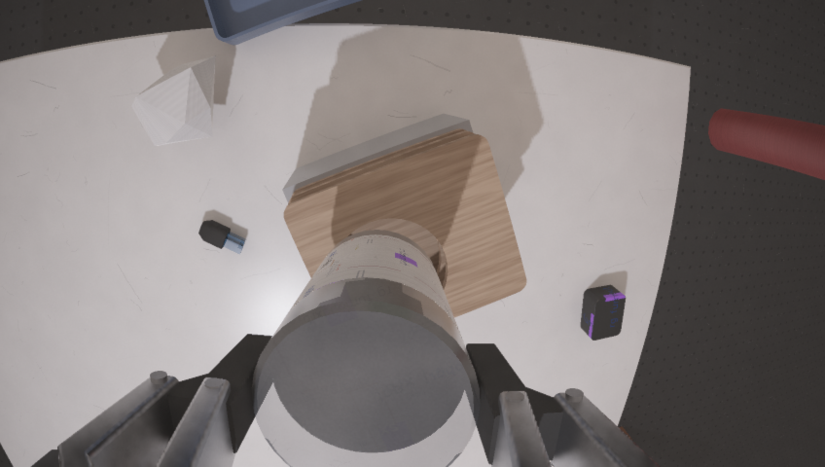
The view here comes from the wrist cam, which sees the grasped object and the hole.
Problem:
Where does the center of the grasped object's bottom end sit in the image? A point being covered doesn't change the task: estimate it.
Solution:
[377, 289]
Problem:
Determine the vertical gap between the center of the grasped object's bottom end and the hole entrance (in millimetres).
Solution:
27.0 mm
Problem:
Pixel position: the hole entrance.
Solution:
[390, 274]
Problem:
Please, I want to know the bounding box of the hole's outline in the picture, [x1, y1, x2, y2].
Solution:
[331, 218, 447, 326]
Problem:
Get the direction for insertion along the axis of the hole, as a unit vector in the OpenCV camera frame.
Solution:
[-0.14, -0.30, 0.94]
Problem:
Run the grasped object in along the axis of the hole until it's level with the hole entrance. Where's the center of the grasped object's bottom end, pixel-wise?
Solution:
[374, 268]
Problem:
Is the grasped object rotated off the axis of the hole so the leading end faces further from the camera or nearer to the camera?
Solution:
further
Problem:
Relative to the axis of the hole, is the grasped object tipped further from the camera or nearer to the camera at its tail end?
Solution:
nearer
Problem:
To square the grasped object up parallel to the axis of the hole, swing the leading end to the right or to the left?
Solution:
left
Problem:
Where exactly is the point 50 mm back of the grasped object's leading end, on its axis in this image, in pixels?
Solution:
[373, 324]
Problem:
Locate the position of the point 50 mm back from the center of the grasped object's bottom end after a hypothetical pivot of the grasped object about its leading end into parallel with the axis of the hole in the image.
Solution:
[386, 342]
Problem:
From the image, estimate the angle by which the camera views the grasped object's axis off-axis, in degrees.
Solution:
16 degrees
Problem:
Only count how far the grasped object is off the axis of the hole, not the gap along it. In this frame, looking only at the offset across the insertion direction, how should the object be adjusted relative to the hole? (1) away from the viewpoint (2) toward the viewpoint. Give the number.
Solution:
1
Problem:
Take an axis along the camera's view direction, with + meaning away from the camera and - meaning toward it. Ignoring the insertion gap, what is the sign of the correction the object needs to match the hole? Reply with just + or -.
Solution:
+
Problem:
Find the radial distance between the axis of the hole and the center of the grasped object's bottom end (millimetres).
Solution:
9.8 mm
